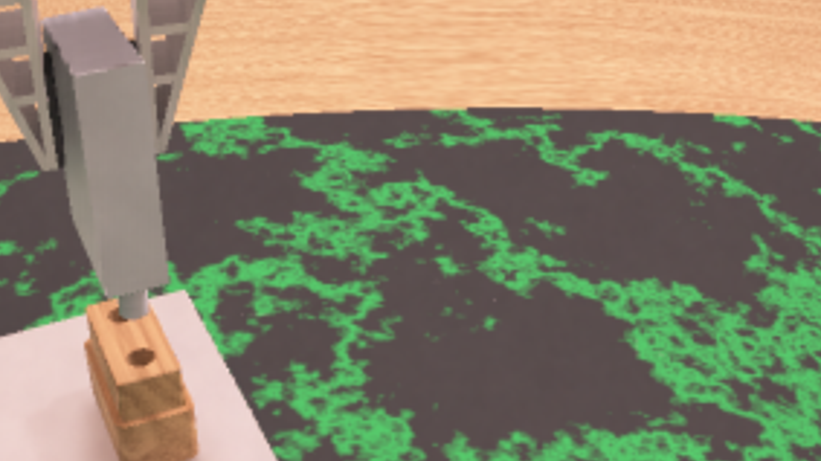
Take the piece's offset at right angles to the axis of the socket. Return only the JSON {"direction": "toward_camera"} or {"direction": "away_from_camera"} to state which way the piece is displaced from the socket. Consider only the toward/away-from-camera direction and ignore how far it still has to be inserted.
{"direction": "toward_camera"}
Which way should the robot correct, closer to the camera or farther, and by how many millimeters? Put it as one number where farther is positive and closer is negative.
+10.1 mm
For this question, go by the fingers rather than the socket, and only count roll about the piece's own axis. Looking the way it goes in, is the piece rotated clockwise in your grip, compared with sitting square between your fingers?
No
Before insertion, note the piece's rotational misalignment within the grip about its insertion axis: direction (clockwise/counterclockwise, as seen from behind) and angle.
Counterclockwise, 9°
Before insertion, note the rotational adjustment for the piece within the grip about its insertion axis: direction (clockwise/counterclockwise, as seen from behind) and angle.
Clockwise, 9°
